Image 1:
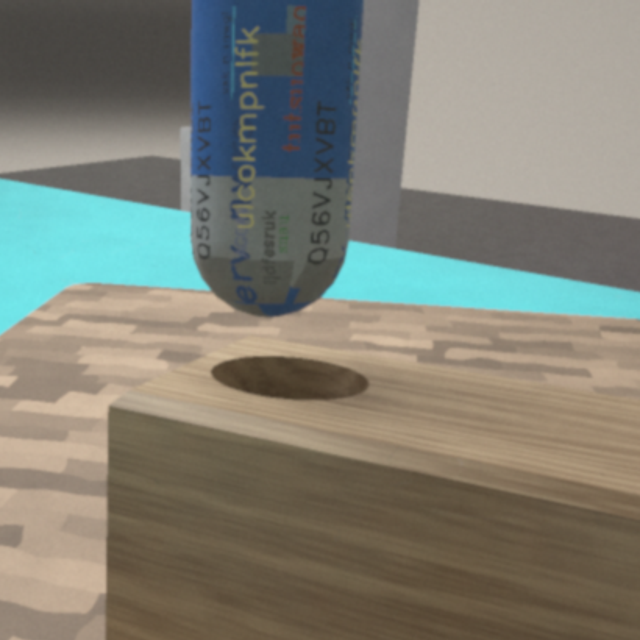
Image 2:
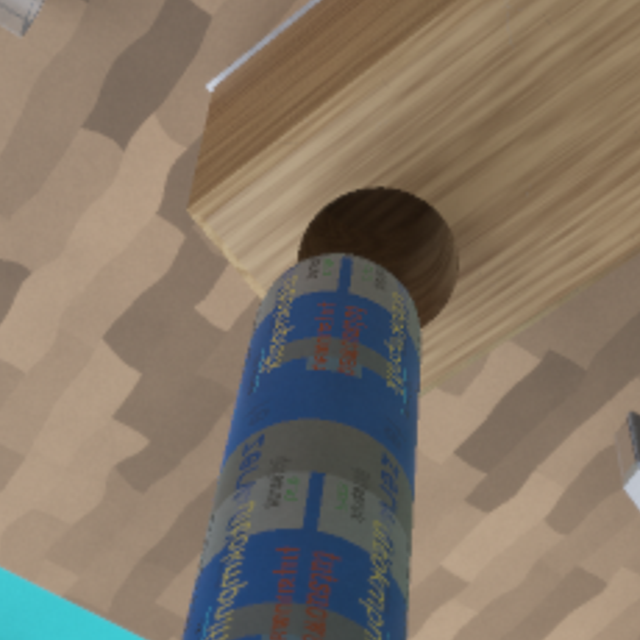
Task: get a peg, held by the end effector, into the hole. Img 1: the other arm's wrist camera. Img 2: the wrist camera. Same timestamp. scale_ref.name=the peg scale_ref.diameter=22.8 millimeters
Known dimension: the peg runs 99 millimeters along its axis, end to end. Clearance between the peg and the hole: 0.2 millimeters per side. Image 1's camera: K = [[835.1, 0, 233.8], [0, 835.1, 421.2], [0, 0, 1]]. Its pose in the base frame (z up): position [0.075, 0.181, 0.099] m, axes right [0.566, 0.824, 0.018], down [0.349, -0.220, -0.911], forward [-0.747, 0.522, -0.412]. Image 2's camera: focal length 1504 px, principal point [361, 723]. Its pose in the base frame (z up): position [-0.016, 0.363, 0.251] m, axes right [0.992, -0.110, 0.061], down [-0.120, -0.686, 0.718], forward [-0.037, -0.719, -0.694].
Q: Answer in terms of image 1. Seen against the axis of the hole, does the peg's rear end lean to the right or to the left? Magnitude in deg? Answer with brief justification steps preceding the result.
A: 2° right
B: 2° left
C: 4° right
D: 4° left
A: Tip at [266, 314]
30 mm back along its center line: [274, 97]
If it were straight, that would be at [283, 96]
The difference has a component of 9.0 px to the left
At about 7.34 px/mm, that's 9.0 / 7.34 = 1.2 mm
Its rear end leans asin(1.2 / 30) = 2° that way, so its tip points to the right
Answer: B
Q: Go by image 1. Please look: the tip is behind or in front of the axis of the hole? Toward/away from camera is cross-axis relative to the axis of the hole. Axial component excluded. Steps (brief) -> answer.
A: Image 1: tip at [266, 314], hole at [289, 376]
Image 2: tip at [342, 303], hole at [377, 266]
Let g be the gap along the axis, d the offset away from image 1's camera, and s the offset to the right in image 1
s ≈ -4.1 mm
In image 1 it looks 8.7 mm out along the axis: 0.96 g + 0.27 d = 8.7
In image 2 it looks -5.0 mm across the axis (right is positive): -0.83 d + 0.55 s = -5.0
Solving: g = 8.1 mm, d = 3.3 mm
Answer: behind
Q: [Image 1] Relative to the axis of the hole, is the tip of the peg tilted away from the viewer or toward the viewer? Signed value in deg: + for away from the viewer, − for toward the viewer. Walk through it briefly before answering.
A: If it were straight, the peg would be seen about 78° from end-on
It's seen about 81° from end-on
Its rear end leans 81 - 78 = 3° away from the viewer, so its tip points toward the viewer
Answer: -3
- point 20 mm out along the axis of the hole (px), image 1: [301, 237]
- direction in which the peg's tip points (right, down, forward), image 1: [-0.02, 0.96, 0.29]
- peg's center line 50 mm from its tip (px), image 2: [314, 503]
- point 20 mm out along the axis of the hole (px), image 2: [379, 331]
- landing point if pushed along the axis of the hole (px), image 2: [343, 277]
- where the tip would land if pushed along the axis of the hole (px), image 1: [262, 368]
